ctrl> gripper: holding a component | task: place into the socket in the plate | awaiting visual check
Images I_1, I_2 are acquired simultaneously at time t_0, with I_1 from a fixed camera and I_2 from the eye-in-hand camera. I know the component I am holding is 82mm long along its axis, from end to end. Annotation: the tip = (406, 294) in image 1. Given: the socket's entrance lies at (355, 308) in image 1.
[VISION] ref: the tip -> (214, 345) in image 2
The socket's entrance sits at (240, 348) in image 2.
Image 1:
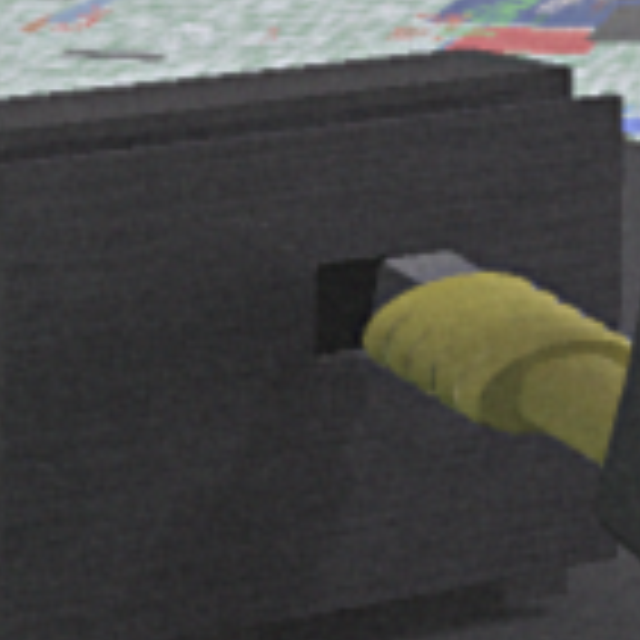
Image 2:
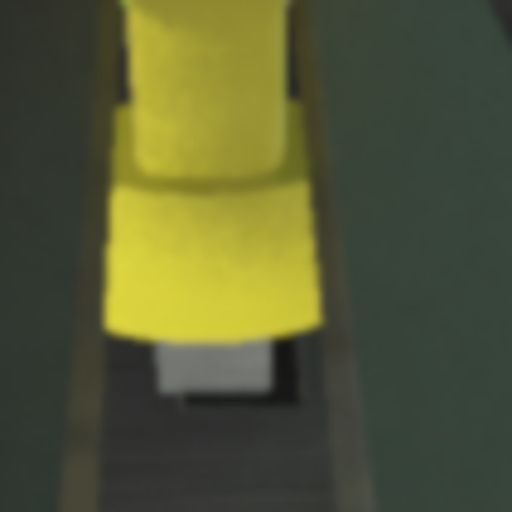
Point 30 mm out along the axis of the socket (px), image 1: (537, 354)
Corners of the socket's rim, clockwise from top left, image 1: (318, 266), (393, 256), (391, 349), (317, 360)
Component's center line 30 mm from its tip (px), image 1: (586, 400)
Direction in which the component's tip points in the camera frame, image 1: [-0.56, -0.32, 0.76]
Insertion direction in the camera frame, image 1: [-0.58, -0.11, 0.81]
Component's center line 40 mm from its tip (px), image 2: (206, 17)
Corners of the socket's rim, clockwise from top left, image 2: (181, 295), (295, 292), (301, 403), (182, 406)
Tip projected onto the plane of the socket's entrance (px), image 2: (214, 372)
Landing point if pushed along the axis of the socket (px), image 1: (372, 286)
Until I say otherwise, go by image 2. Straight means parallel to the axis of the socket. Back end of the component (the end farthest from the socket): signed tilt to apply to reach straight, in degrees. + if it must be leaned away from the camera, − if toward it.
-12°
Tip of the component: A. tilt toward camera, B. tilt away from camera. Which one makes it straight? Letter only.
B
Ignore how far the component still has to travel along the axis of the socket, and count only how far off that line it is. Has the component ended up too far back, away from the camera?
No
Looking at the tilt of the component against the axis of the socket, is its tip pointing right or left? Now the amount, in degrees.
0°
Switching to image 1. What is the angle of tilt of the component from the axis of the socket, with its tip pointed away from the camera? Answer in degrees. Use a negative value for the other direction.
-4
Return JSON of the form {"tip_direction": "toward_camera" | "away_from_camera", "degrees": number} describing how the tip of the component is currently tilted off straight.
{"tip_direction": "toward_camera", "degrees": 4}
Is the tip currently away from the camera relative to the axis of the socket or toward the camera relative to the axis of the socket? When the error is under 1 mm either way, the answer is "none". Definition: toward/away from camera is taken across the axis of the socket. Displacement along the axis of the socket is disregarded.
Away
